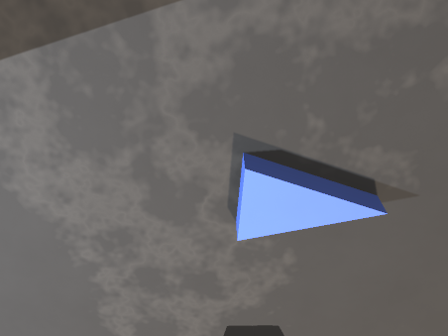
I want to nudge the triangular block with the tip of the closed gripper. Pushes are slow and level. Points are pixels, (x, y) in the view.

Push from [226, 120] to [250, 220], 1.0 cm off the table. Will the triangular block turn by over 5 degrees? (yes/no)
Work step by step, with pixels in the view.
In the view, it goes mostly down.
The center of mass is at [287, 199].
The push's line passes left of the center of mass.
Pushing down, left of the center of mass, turns it counterclockwise.
Answer: yes
